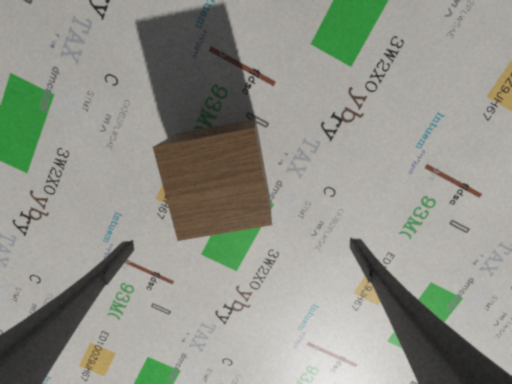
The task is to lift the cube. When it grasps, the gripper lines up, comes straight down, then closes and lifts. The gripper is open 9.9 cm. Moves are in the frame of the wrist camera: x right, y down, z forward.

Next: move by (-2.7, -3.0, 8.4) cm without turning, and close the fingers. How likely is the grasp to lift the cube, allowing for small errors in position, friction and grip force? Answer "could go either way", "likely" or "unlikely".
likely

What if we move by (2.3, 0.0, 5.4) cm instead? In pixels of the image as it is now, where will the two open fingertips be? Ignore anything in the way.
(201, 231) and (363, 229)

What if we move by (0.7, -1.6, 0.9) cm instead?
(154, 209) and (358, 206)

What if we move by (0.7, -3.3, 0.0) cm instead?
(149, 173) and (365, 170)

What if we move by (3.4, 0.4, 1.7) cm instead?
(212, 248) and (408, 246)

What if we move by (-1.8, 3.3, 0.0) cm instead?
(95, 317) and (310, 315)

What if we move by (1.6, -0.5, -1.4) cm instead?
(161, 238) and (396, 236)

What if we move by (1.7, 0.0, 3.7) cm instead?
(186, 235) and (362, 233)

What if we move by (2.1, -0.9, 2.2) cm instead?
(187, 222) and (377, 219)
